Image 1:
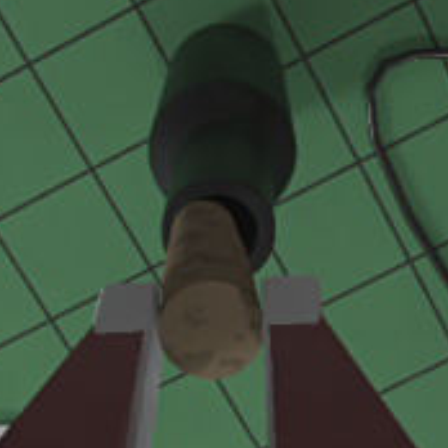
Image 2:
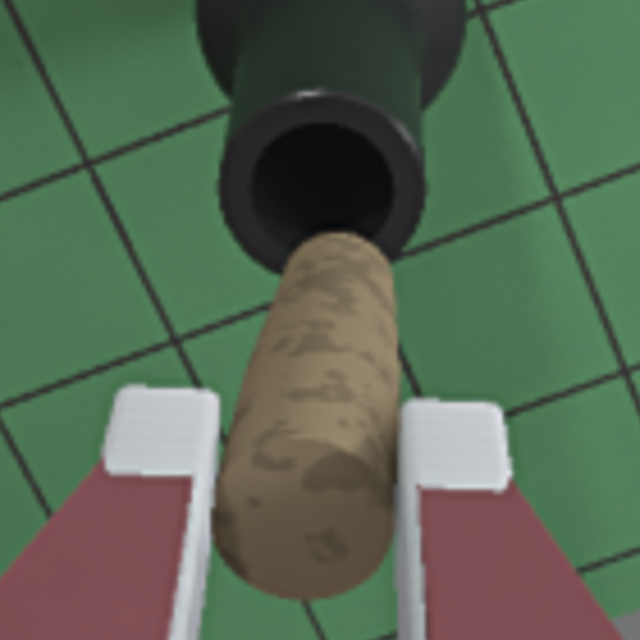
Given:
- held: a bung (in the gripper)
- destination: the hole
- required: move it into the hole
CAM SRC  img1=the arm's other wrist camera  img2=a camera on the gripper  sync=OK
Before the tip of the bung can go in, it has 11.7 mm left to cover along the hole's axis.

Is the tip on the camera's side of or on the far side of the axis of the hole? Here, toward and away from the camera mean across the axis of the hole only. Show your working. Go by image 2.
Image 2: tip at (338, 284), hole at (322, 191)
Image 1: tip at (203, 230), hole at (218, 233)
Let g be the gap along the axis, d the offset away from image 2's camera, and s the offset to the right in image 2
s ≈ 1.8 mm
In image 2 it looks 8.3 mm out along the axis: 0.36 g + 0.93 d - 0.01 s = 8.3
In image 1 it looks -0.3 mm out along the axis: 0.31 g - 0.95 d + 0.11 s = -0.3
Solving: g = 11.8 mm, d = 4.4 mm
So: Far side
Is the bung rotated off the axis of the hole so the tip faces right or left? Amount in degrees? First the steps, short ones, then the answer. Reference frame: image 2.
Tip at (338, 284)
30 mm back along its center line: (314, 438)
If it were straight, that would be at (333, 439)
The difference has a component of 19.3 px left
At about 12.87 px/mm, that's 19.3 / 12.87 = 1.5 mm
Its back end leans asin(1.5 / 30) = 3° that way, so its tip points right
So: Right, 3°
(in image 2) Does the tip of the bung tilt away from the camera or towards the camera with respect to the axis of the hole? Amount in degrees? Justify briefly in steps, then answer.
Tip at (338, 284)
30 mm back along its center line: (314, 438)
If it were straight, that would be at (333, 439)
The difference has a component of 0.3 px away from the camera
At about 11.4 px/mm, that's 0.3 / 11.4 = 0.0 mm
Its back end leans asin(0.0 / 30) = 0° that way
So: 0°
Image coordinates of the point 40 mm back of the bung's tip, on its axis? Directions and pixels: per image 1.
(210, 322)
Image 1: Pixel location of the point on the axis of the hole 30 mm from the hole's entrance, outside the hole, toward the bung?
(215, 295)
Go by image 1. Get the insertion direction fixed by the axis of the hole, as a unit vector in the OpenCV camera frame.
[-0.03, -0.33, 0.94]
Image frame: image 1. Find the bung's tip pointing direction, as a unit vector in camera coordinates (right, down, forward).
[-0.08, -0.32, 0.94]
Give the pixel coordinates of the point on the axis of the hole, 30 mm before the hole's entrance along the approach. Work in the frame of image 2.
(315, 324)
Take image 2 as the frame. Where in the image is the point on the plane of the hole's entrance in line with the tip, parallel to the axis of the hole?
(340, 235)
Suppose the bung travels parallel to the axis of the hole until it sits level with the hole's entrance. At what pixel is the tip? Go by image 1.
(205, 209)
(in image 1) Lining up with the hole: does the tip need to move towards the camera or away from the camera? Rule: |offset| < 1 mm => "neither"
Away
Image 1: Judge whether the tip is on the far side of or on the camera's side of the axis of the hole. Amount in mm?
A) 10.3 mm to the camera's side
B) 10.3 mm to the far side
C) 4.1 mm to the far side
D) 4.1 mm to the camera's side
D
